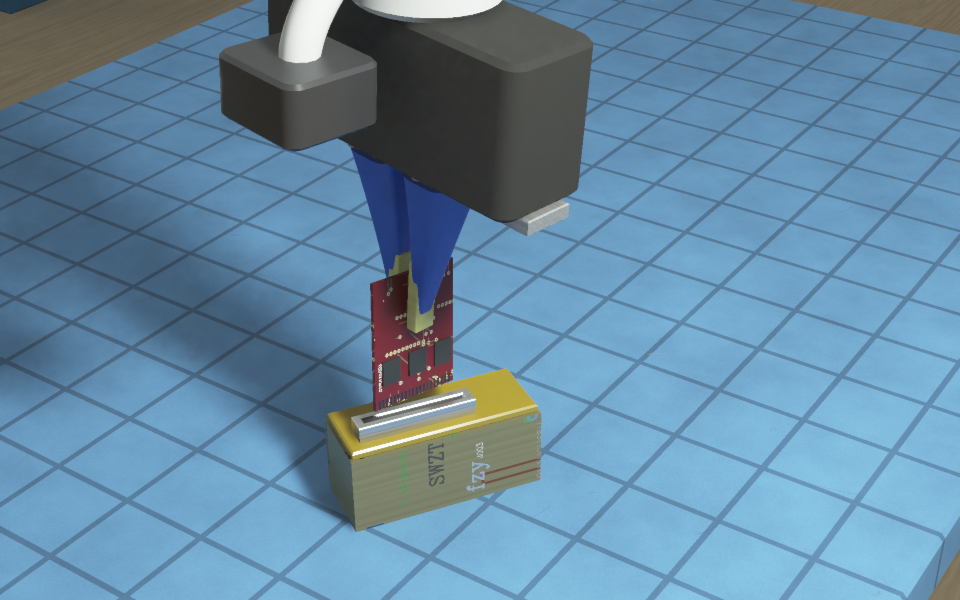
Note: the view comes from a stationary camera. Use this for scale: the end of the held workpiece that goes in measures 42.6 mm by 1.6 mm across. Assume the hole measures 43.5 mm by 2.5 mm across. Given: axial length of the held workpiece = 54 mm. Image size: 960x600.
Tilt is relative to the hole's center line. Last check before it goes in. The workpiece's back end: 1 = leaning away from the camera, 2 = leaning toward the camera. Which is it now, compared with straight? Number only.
1
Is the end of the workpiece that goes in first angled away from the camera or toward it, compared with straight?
toward
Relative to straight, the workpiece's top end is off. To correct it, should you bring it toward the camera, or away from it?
toward
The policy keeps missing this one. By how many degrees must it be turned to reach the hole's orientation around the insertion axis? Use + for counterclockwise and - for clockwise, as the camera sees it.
-22°
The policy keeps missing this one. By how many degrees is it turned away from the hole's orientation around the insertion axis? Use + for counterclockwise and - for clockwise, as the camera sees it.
22°
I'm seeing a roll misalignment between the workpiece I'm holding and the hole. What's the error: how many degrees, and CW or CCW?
22° CCW
